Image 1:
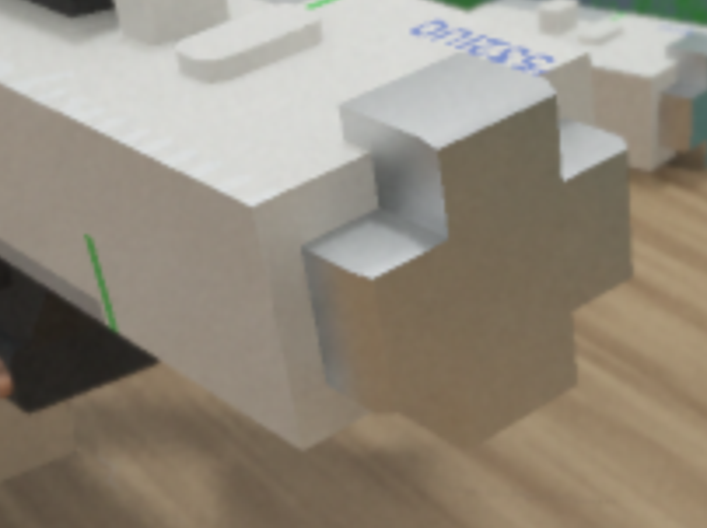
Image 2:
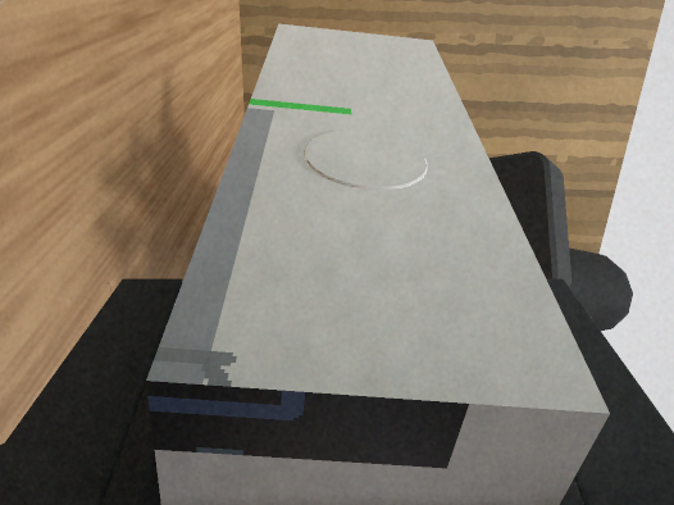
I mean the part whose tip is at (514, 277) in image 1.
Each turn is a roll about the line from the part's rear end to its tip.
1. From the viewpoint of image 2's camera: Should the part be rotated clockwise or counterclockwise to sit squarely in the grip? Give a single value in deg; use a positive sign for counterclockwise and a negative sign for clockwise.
6.1
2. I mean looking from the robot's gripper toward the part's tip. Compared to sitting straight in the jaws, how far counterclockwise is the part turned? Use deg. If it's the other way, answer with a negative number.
-6.1
